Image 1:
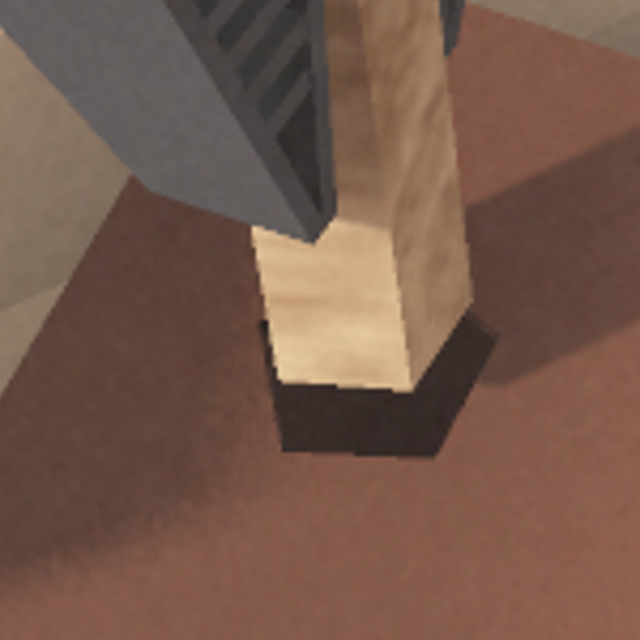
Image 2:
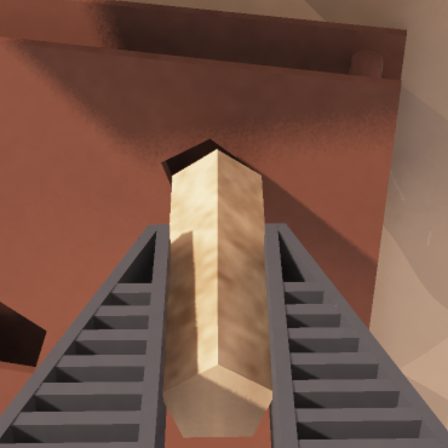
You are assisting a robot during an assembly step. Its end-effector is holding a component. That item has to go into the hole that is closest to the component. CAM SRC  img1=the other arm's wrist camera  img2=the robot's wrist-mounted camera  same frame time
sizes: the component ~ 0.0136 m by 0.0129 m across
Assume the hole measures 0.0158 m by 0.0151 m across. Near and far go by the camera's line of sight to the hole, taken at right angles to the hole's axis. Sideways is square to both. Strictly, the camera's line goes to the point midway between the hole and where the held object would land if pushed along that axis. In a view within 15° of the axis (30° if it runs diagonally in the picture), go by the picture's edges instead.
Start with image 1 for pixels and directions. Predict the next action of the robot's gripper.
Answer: Tilt the component's back end 8° to the left and 10° toward the viewer, pivoting on its tip. Shift the component 2 mm toward the viewer. Then slide it straight in.
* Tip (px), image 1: (361, 317)
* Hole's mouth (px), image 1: (373, 363)
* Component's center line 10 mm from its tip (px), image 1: (345, 209)
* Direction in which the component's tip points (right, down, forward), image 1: [-0.06, 0.61, 0.79]
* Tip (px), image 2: (217, 187)
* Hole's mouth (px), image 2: (210, 181)
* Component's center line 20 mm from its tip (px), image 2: (217, 276)
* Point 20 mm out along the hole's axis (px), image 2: (180, 267)
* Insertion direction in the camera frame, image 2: [0.18, -0.58, 0.79]
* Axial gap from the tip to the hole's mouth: 3 mm
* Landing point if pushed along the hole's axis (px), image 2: (220, 177)
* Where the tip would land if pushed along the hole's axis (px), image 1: (368, 337)
